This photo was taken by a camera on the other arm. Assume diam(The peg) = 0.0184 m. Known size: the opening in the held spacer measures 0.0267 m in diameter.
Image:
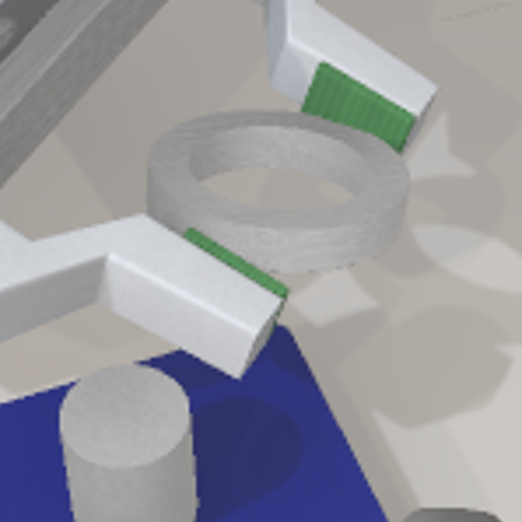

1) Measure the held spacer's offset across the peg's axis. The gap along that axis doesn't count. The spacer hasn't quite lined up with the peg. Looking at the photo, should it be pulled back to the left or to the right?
It should be pulled back to the left.

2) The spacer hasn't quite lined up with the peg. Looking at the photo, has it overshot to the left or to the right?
It has overshot to the right.

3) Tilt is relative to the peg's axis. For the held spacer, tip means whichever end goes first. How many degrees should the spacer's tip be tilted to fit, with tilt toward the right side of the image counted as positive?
7°

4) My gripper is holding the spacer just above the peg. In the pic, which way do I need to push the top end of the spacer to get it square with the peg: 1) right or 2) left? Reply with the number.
2

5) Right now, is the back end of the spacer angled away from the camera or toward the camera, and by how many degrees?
Away from the camera, 18 degrees

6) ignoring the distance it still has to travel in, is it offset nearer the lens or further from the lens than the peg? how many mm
further from the lens, 30.6 mm
